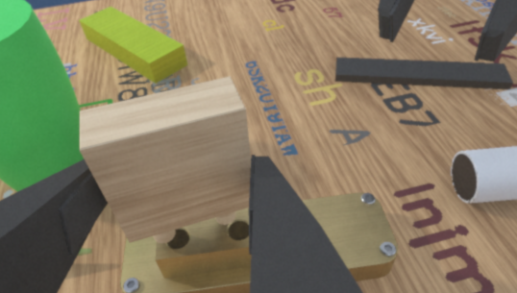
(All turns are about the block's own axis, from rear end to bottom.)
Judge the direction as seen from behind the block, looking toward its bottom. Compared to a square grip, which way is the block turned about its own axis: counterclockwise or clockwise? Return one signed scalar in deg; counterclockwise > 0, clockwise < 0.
18.1
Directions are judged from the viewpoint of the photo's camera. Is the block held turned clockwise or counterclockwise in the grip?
counterclockwise
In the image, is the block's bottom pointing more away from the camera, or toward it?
away
